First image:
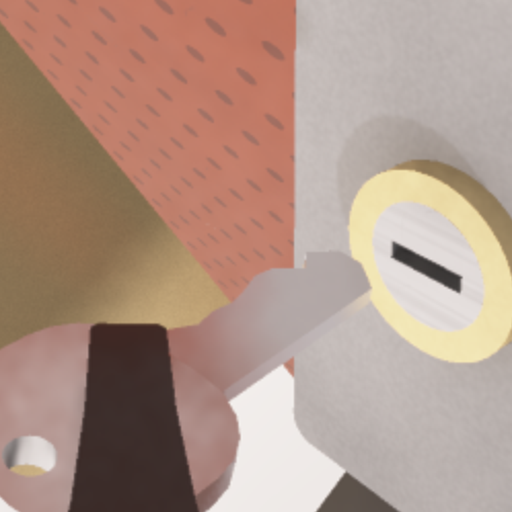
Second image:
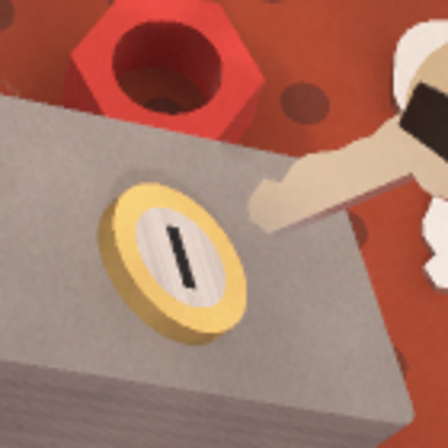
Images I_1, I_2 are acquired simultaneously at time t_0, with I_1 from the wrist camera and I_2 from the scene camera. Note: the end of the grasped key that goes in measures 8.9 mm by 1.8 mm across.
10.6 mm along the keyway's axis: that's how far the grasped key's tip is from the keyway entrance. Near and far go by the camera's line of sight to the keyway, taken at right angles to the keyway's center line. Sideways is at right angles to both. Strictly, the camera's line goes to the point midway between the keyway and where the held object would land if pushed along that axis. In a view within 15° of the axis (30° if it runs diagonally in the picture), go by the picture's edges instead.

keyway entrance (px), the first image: x=425, y=266
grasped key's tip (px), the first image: x=348, y=264
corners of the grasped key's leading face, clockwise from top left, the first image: x=339, y=251, x=361, y=262, x=358, y=277, x=336, y=265
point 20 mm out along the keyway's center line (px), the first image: x=291, y=342
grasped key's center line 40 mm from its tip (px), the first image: x=61, y=448
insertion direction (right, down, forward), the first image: [0.80, -0.28, 0.53]
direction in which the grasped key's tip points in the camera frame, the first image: [0.68, -0.23, 0.69]
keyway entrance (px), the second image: x=180, y=257
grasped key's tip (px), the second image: x=253, y=211
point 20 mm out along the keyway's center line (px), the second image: x=280, y=179
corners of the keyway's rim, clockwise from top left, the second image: x=164, y=224, x=177, y=227, x=197, y=289, x=183, y=287
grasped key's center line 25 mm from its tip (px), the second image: x=404, y=146
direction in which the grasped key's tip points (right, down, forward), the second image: [-0.65, 0.42, 0.63]
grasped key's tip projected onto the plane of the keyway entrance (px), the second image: x=201, y=252
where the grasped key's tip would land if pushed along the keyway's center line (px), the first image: x=417, y=227
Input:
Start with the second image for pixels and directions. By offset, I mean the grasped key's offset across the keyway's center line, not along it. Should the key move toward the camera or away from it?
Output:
toward
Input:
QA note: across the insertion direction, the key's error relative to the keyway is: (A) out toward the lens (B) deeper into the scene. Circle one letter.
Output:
B
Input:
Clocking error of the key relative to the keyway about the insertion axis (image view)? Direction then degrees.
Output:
CW 7 deg
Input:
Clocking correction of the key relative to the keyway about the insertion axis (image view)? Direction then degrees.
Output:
CCW 7 deg
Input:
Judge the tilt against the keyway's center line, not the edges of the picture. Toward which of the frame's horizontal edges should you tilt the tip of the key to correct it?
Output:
Toward the bottom edge
